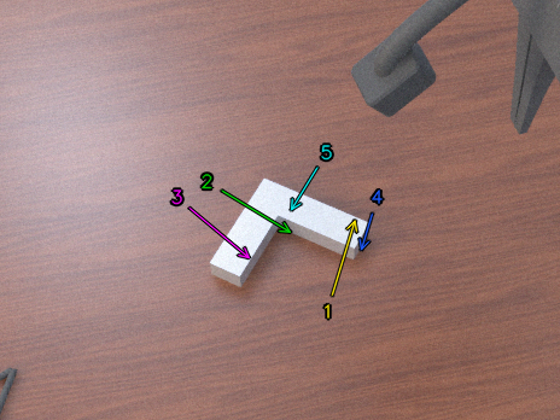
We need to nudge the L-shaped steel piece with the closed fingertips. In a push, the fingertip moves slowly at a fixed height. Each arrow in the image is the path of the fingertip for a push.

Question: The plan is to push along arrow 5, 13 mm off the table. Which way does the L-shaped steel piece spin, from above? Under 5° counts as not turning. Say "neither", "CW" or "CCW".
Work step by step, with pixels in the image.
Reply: The push goes from (317, 167) to (291, 209).
In the image, it goes mostly down.
The center of mass is at (283, 228).
The push's line passes through the center of mass.
Pushing down, through the center of mass, slides it with almost no turn.
Answer: neither
